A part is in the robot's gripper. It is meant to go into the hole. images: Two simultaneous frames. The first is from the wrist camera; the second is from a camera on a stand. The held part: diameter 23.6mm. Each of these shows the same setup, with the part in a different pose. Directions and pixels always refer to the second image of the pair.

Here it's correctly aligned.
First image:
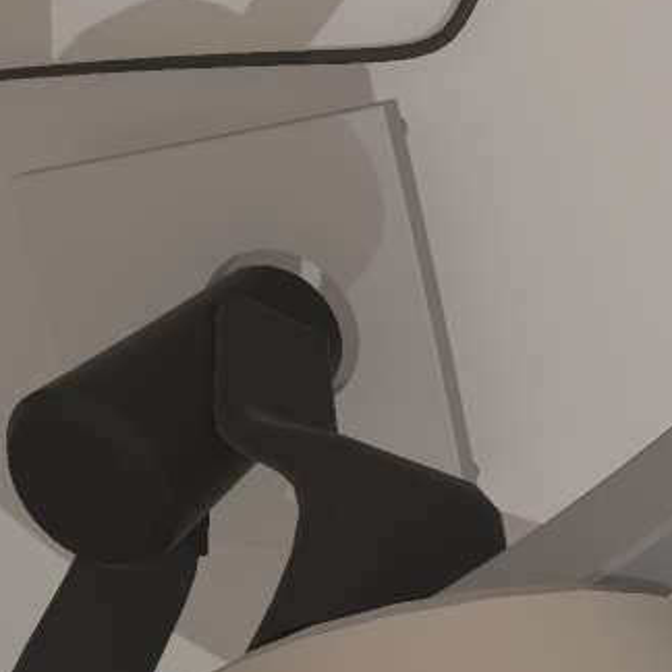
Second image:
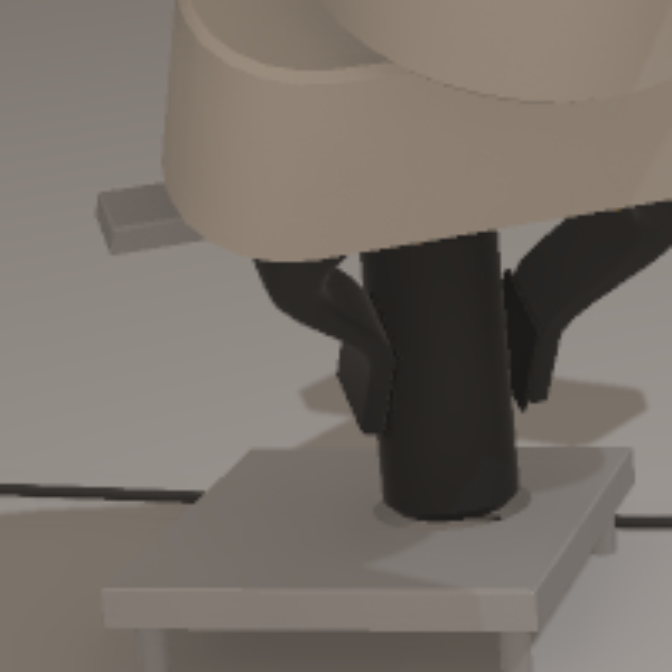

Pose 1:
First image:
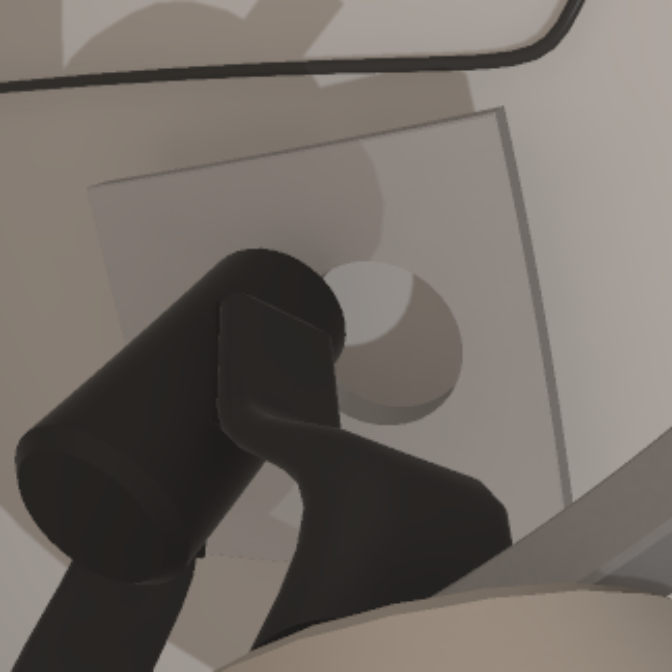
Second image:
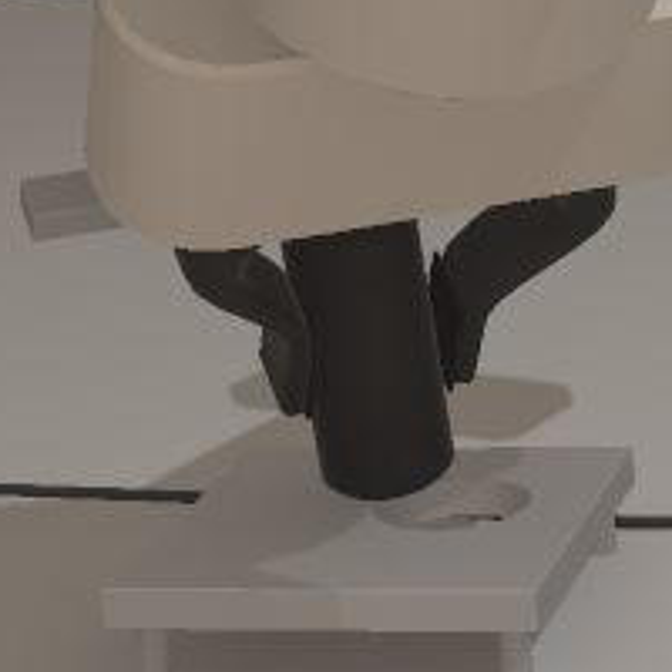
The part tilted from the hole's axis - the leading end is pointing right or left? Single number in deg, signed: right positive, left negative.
4

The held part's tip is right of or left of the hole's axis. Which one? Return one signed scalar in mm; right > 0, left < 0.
-10

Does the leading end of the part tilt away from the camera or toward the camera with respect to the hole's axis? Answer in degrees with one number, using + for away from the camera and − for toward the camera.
9
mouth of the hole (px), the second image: (452, 503)
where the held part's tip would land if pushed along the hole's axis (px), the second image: (391, 489)
